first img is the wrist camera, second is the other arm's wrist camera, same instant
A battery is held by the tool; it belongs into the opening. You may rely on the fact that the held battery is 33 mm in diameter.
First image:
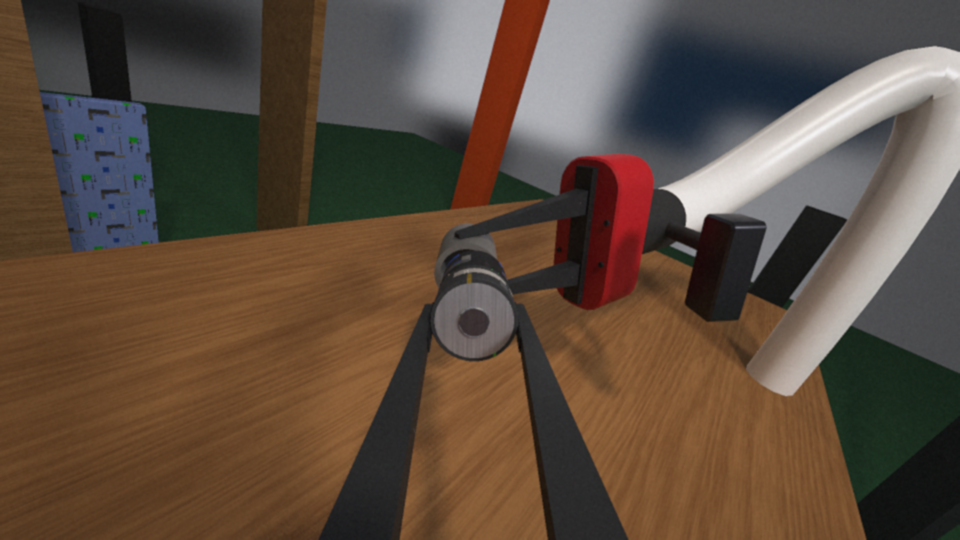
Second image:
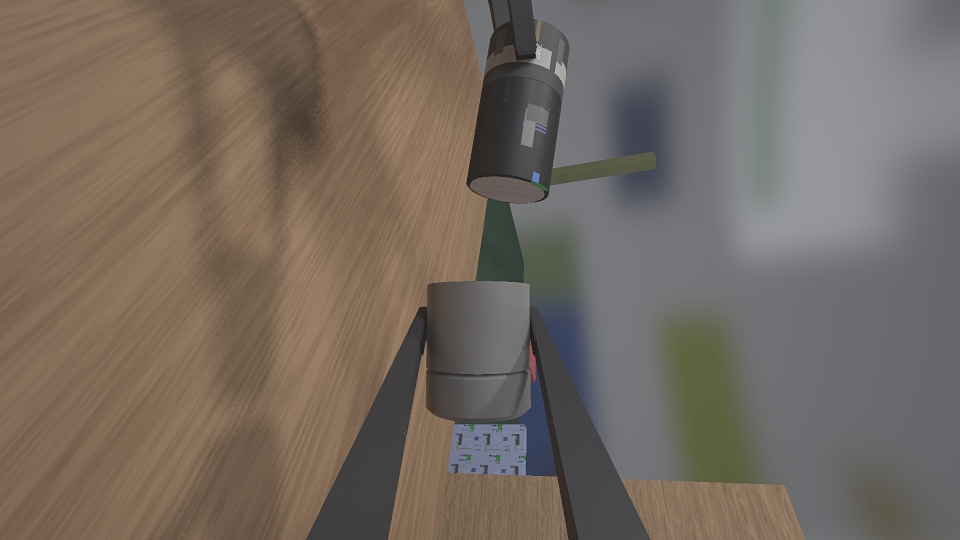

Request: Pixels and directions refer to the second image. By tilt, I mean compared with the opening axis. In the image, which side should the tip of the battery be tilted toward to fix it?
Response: Right
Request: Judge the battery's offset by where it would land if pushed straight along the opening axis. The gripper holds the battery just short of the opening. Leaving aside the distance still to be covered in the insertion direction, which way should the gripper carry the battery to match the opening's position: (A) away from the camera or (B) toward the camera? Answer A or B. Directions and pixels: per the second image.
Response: A
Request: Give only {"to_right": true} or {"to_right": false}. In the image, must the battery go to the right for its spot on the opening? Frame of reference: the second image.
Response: {"to_right": false}
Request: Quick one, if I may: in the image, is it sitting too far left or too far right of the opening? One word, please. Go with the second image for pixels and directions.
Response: right
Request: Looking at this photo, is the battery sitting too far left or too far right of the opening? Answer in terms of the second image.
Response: It's sitting too far right.
